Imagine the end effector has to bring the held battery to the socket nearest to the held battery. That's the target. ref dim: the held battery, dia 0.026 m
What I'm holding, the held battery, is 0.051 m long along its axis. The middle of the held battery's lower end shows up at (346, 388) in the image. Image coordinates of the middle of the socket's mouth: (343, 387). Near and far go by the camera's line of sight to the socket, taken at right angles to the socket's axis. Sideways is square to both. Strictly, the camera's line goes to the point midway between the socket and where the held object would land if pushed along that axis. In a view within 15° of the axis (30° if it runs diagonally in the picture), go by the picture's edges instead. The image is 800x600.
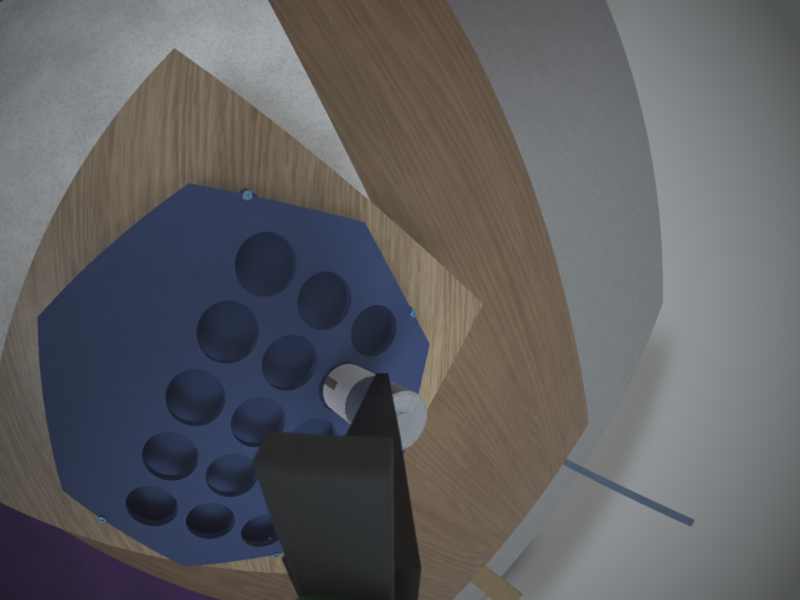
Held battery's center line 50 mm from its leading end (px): (401, 422)
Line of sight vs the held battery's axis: 30.6°
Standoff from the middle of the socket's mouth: 5.7 mm
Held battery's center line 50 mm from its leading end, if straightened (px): (405, 435)
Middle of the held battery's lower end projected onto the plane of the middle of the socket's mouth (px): (341, 384)
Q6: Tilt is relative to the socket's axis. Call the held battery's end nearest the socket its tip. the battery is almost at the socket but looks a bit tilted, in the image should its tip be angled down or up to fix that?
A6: its tip should be angled up.
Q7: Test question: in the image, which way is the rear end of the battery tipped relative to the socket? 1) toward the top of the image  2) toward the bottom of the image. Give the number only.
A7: 1
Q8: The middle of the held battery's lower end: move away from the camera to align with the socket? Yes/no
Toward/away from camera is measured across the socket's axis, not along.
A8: Yes
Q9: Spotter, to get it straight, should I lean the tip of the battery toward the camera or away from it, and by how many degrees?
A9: Toward the camera, 7.0°
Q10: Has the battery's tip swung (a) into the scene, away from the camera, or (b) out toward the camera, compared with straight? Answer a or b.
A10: a
